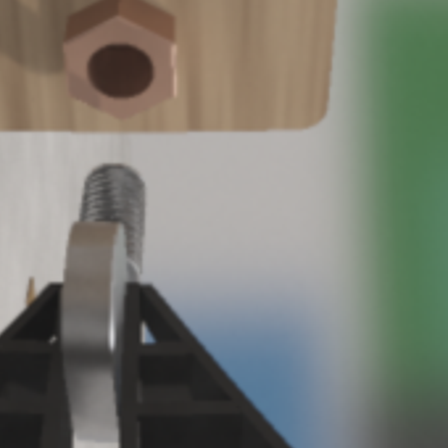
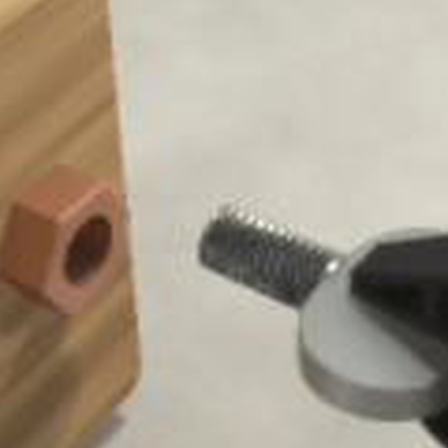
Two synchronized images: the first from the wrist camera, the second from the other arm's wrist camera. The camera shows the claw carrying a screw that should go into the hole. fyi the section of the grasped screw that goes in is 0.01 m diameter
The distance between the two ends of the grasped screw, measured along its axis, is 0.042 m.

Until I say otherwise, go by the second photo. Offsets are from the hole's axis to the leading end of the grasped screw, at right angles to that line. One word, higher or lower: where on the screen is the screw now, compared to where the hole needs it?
higher
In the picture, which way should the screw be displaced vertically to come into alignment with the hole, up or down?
Down
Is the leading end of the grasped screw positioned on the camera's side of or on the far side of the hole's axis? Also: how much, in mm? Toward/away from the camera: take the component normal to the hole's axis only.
far side, 9.4 mm
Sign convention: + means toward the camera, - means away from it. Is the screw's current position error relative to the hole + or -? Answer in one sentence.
The error is -.
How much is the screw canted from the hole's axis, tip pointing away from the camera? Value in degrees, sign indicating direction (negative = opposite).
-1.4
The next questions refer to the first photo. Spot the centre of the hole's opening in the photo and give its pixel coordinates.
[120, 71]
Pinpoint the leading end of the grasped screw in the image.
[115, 185]
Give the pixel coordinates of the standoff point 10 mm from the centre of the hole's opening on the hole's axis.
[117, 109]
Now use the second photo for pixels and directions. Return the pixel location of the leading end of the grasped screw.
[216, 236]
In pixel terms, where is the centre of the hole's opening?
[88, 251]
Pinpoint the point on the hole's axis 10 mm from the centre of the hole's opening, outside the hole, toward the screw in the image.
[146, 276]
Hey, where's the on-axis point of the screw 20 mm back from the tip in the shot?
[338, 289]
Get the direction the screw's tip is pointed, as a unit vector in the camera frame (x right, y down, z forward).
[-0.82, -0.36, 0.45]
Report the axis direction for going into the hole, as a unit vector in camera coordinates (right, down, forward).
[-0.82, -0.33, 0.47]
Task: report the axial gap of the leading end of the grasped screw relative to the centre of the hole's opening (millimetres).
12.5 mm
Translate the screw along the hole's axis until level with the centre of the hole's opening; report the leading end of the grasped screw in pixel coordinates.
[144, 206]
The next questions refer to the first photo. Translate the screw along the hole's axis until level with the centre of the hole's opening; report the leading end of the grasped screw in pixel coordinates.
[118, 135]
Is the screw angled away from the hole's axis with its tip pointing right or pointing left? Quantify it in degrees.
right, 1.9°
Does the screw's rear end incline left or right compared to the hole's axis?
left
